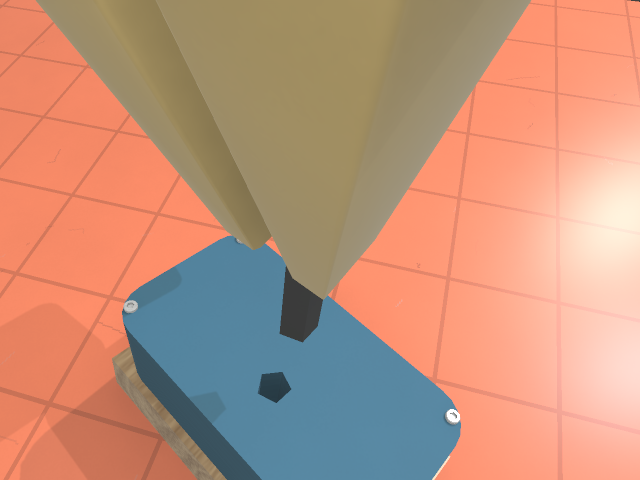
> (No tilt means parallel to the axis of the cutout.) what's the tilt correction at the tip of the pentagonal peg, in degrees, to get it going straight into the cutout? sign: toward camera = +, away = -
+2°
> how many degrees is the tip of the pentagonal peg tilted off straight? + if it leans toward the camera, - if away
-2°
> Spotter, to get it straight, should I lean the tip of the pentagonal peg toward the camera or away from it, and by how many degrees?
Toward the camera, 2°
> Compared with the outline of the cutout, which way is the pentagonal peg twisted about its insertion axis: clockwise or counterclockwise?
It's twisted counterclockwise.
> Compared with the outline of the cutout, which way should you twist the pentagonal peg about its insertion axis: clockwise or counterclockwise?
Twist it clockwise.
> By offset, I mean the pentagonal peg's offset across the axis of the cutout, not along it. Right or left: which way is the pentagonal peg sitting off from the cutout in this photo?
right
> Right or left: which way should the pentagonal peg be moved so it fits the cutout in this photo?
left
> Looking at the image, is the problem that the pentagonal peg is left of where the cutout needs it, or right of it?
It's right of it.
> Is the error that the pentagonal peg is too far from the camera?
No
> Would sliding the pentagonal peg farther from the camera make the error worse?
No
